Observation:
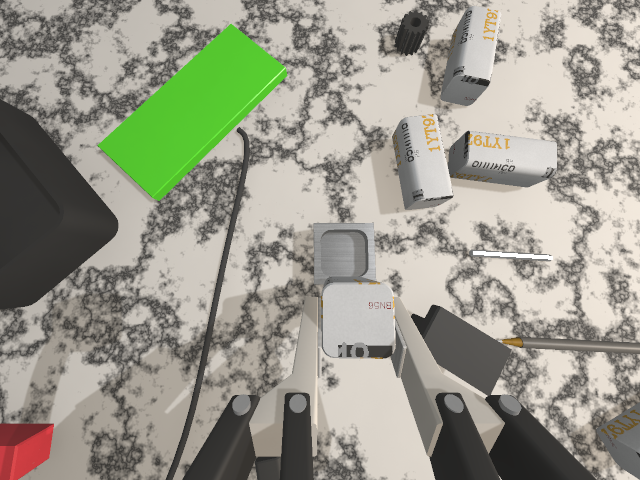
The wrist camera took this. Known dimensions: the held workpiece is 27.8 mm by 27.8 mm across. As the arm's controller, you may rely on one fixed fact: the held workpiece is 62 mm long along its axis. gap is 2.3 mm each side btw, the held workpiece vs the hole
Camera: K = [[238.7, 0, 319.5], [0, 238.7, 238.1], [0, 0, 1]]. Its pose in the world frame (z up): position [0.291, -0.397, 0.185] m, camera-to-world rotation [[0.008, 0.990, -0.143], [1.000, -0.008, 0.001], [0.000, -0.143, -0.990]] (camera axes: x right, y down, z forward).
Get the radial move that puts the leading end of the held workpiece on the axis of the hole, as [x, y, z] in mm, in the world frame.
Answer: [-29.7, 0.3, 0.0]
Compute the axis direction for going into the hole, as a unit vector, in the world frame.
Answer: [0.00, 0.00, -1.00]
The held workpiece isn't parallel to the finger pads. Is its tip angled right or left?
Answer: Right
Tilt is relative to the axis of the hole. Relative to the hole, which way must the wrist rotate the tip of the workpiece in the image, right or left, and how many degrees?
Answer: Left, 2 degrees
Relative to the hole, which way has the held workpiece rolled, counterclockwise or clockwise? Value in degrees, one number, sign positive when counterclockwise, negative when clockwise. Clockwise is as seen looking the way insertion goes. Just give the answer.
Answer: 0
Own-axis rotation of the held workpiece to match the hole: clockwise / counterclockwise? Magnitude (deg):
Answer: 0°
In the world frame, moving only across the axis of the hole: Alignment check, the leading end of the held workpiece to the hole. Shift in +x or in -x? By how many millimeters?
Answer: -x, 30 mm
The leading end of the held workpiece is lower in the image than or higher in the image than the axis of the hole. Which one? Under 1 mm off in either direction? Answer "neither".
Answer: Lower
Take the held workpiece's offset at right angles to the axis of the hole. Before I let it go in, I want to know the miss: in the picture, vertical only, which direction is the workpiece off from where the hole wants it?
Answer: Down
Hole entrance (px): [344, 253]
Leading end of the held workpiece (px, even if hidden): [346, 298]
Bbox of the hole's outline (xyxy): [320, 229, 369, 277]
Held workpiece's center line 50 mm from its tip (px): [354, 313]
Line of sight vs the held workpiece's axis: 8°
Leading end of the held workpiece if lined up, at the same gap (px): [345, 252]
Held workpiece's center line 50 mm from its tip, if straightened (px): [358, 311]
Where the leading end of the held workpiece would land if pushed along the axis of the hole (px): [345, 297]
